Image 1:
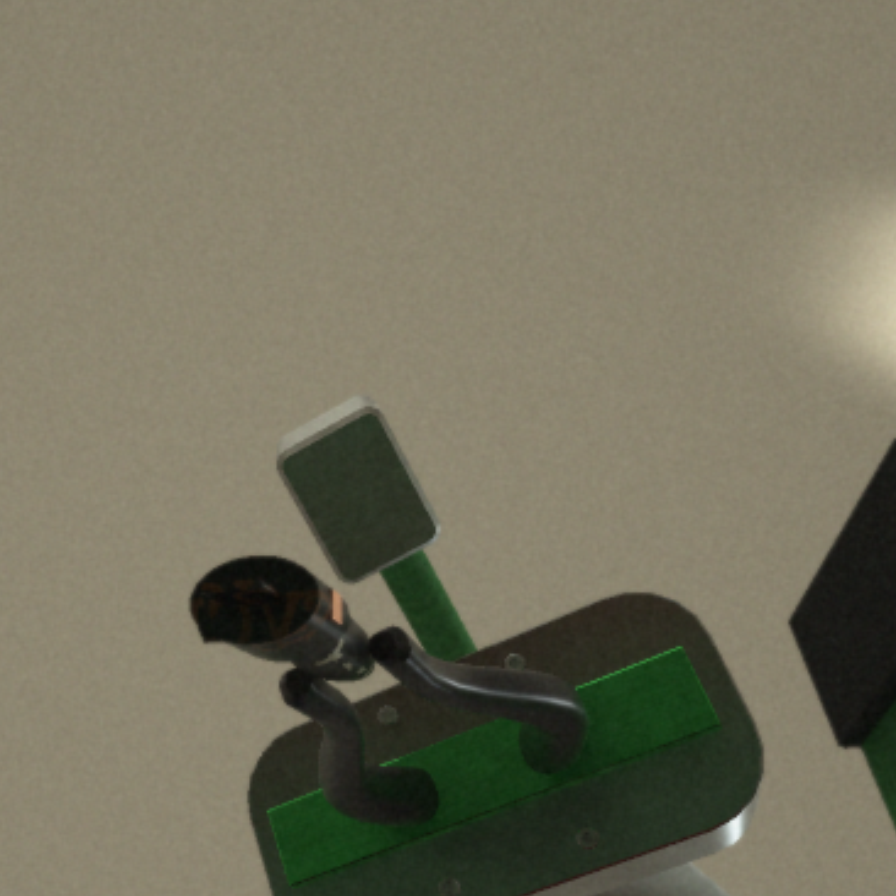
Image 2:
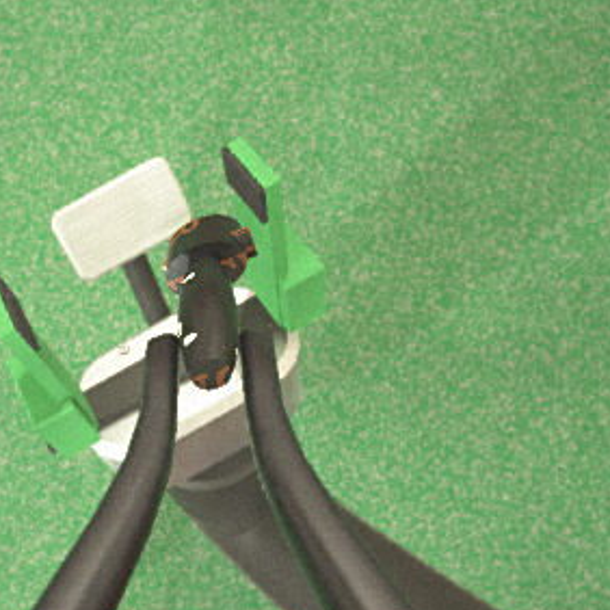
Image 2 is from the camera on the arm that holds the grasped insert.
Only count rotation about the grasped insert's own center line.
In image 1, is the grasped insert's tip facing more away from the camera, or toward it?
Toward

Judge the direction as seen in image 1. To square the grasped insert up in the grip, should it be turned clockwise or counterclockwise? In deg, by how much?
Counterclockwise, 19.9°

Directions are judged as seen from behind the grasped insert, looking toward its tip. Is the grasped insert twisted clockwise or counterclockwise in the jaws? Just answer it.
Counterclockwise

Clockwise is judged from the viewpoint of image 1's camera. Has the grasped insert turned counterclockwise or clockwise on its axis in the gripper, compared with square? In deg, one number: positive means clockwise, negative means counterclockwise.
+19.9

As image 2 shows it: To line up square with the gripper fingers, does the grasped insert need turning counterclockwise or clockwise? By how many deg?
Clockwise, 19.9°
